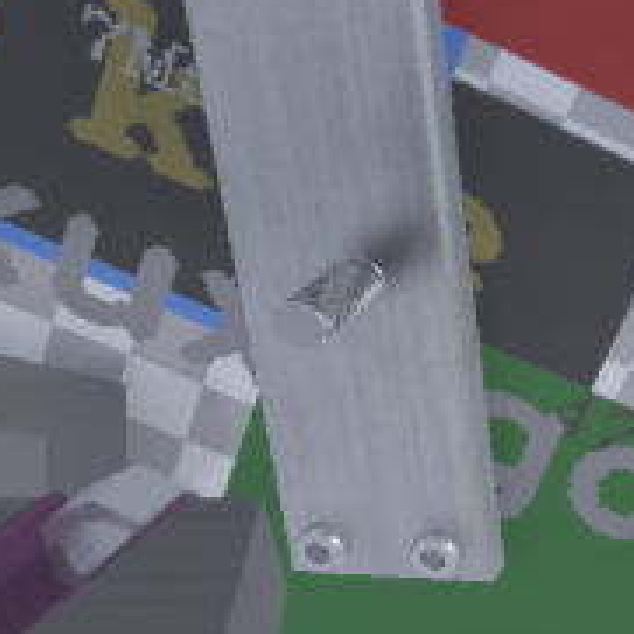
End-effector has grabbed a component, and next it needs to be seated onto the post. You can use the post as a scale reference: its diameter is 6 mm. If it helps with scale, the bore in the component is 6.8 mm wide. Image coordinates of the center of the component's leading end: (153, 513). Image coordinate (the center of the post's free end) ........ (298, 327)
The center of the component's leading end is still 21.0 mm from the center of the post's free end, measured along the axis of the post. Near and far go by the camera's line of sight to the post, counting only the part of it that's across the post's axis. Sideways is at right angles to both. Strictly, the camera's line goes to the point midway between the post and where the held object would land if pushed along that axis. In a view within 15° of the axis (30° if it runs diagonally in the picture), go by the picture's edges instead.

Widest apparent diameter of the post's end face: 59 px
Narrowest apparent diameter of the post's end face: 45 px
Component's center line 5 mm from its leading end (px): (107, 554)
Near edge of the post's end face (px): (316, 312)
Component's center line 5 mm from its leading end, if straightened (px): (107, 554)
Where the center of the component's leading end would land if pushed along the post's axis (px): (308, 380)
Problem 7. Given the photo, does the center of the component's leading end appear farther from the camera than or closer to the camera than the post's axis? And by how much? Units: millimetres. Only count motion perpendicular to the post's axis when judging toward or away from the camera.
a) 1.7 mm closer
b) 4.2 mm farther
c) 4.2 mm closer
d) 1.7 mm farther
b
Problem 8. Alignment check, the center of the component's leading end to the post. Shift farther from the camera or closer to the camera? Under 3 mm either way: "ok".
Closer
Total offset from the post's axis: 6.4 mm
